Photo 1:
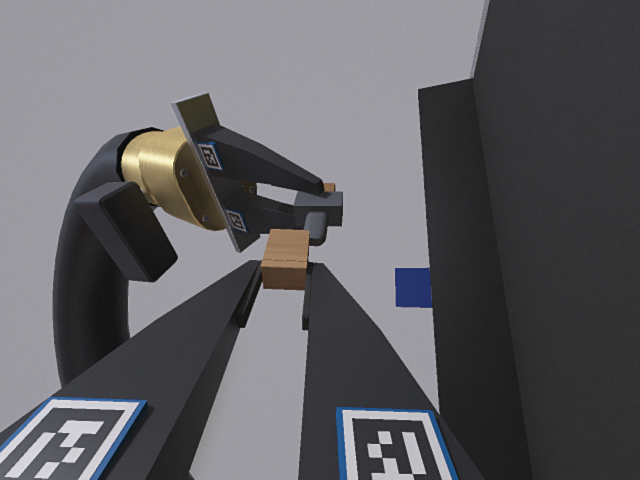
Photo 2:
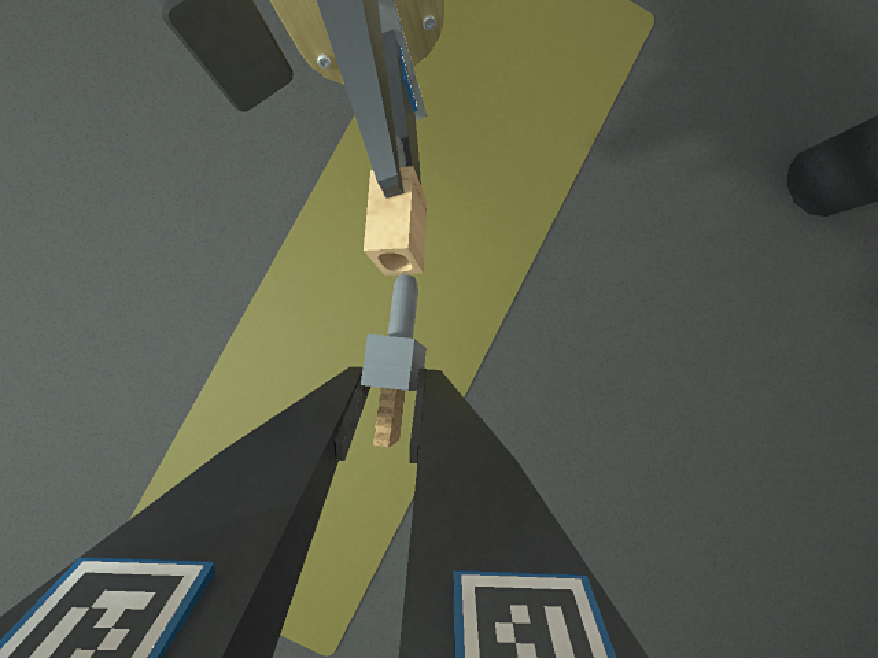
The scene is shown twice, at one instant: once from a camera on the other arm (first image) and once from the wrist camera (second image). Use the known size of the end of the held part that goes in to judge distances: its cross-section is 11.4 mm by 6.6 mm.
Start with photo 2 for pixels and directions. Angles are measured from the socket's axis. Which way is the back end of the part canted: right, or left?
It's canted left.

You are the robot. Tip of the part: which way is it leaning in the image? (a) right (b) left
a

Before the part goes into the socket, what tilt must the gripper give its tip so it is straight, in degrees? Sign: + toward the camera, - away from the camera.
-6°

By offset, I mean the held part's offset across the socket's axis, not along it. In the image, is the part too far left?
No

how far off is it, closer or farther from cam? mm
farther, 9.6 mm

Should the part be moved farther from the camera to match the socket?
No
